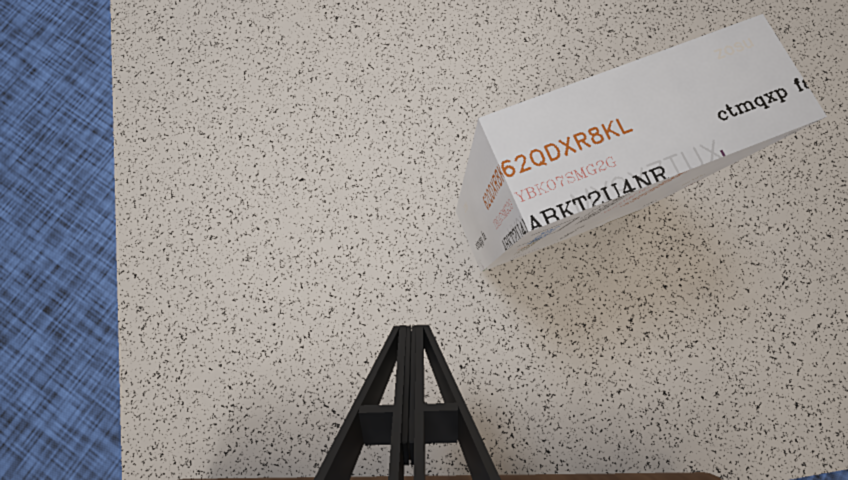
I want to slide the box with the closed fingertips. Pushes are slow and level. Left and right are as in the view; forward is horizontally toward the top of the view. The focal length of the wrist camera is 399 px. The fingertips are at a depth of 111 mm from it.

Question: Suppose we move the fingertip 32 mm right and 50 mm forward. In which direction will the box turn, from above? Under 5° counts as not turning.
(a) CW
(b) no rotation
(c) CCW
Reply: a
